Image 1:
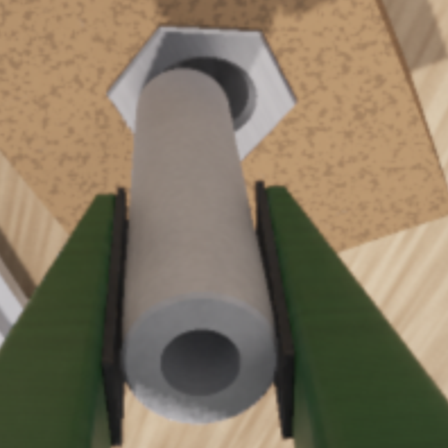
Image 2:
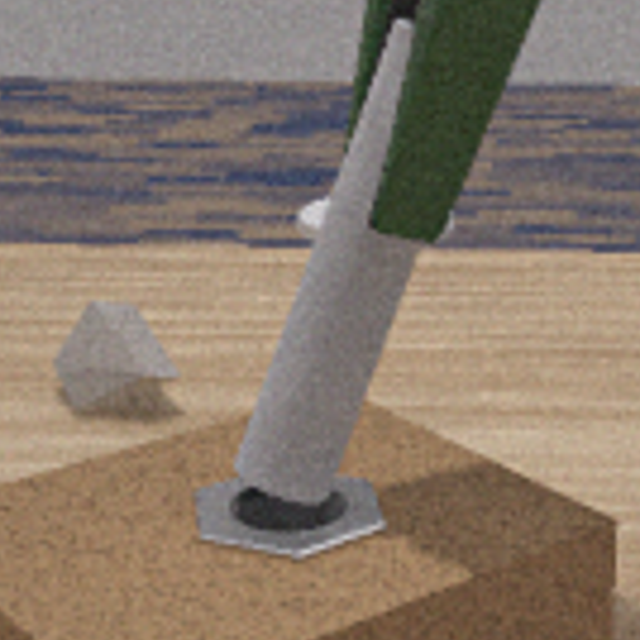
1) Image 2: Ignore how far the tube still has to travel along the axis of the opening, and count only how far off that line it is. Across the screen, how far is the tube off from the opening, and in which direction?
0.9 mm to the left
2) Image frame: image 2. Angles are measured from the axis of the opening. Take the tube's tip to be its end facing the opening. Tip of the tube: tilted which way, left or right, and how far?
19.8° to the left
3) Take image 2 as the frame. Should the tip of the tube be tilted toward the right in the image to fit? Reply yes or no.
yes
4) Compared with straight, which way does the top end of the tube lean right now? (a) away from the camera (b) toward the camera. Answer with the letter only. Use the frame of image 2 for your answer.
a
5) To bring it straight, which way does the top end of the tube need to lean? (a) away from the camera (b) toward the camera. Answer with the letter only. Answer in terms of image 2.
b
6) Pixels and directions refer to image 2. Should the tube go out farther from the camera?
No
